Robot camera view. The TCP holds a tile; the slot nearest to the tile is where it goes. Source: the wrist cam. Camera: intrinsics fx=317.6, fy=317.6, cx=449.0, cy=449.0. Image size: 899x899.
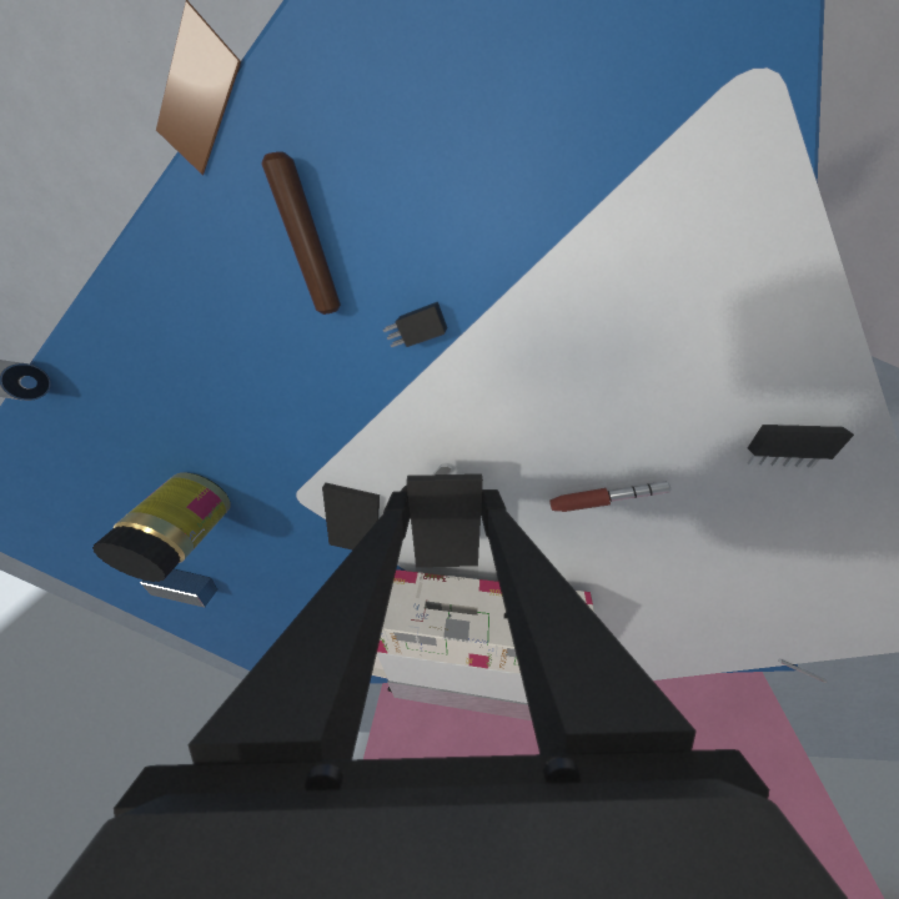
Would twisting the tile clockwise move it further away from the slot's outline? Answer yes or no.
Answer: No

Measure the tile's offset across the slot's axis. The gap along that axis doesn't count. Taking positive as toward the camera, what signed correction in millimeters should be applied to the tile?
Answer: +1.8 mm

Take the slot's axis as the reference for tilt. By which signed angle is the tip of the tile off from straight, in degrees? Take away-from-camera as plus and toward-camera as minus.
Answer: -5°

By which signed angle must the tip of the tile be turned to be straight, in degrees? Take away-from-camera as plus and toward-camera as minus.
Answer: +5°
